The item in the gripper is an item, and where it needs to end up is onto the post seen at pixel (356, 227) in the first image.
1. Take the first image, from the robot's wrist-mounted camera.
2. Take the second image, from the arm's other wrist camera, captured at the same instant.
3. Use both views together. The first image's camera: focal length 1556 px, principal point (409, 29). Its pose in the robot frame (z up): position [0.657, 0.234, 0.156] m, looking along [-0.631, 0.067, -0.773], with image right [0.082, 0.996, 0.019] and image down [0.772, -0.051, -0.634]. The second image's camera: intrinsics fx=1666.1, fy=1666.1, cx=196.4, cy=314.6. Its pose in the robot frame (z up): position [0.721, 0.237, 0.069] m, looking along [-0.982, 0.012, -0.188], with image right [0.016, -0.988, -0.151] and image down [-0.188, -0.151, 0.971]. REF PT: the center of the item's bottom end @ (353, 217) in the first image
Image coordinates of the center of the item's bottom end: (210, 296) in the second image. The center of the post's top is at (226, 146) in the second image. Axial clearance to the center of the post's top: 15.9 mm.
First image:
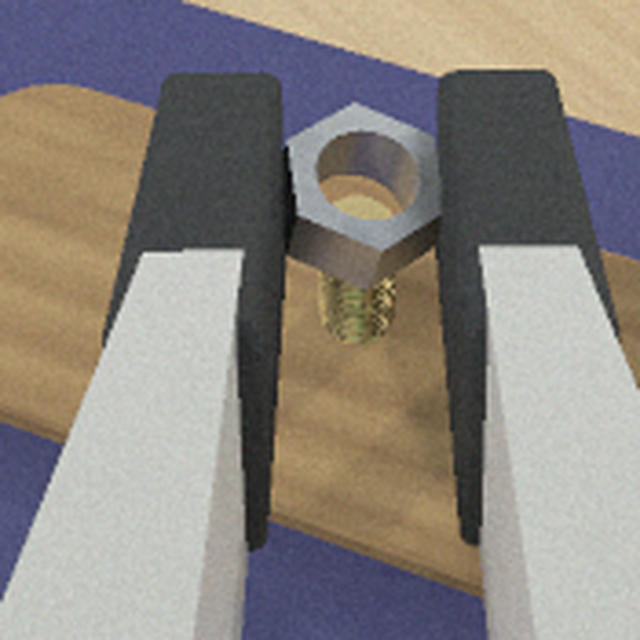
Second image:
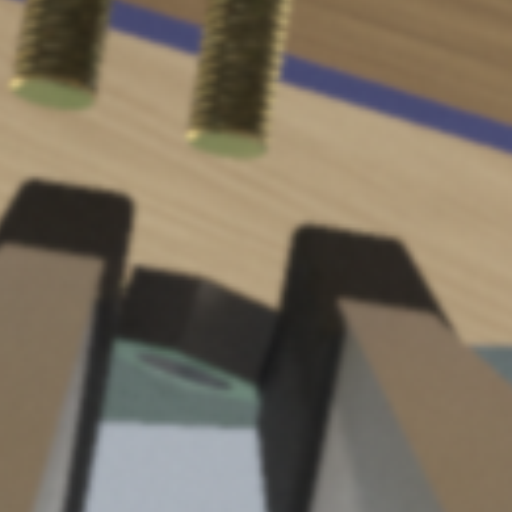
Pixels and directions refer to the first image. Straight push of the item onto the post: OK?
Not yet. Tilt the item's rear end 11 degrees left, pivoting on its leading end. Shift the item 9 mm away from the camera. Then slide it straight on.
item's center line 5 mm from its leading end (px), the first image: (364, 186)
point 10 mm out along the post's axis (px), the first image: (355, 169)
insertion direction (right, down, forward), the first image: [-0.02, 0.63, 0.77]
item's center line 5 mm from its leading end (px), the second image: (190, 351)
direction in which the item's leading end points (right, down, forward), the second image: [0.33, -0.92, 0.19]
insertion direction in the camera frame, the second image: [0.15, -0.97, 0.19]
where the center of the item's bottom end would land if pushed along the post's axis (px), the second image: (237, 117)
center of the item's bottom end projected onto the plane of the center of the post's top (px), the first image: (355, 308)
